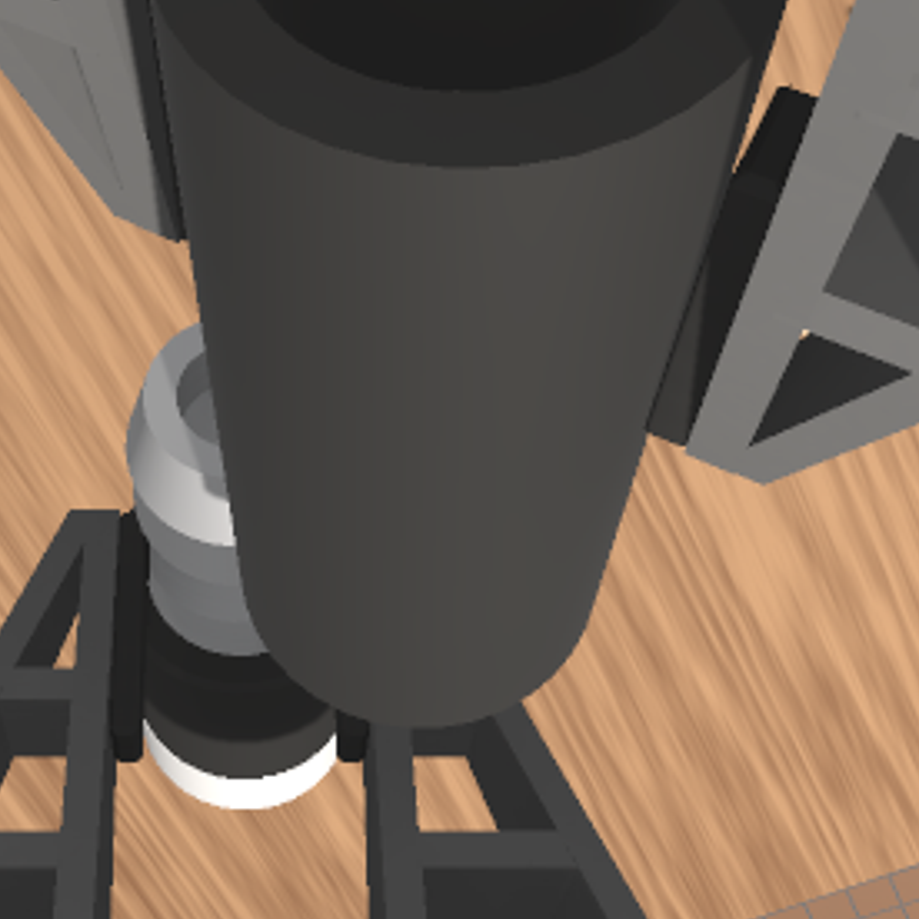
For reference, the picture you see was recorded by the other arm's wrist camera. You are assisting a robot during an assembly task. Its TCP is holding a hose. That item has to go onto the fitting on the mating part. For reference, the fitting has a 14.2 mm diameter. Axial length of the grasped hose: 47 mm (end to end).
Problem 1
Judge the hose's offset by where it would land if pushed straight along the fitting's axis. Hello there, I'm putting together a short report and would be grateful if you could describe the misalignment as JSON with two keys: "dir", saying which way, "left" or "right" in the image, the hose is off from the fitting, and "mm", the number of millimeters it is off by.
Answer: {"dir": "right", "mm": 11}
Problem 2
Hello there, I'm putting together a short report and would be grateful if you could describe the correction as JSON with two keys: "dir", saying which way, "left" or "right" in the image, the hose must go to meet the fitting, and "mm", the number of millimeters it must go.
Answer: {"dir": "left", "mm": 11}
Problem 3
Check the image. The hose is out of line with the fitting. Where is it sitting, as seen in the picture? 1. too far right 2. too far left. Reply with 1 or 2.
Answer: 1
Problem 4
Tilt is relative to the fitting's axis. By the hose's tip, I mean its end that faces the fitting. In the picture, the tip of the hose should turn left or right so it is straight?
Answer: left
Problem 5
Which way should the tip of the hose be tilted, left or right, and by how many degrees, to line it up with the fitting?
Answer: Left, 3 degrees
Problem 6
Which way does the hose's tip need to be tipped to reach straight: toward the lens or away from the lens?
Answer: Away from the lens, by 3°.
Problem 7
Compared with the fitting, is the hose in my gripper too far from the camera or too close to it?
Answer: It's too close to the camera.
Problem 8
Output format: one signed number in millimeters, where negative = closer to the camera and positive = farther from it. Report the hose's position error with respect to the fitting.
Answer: -10
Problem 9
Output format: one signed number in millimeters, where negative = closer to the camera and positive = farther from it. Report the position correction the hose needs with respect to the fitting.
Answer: 10
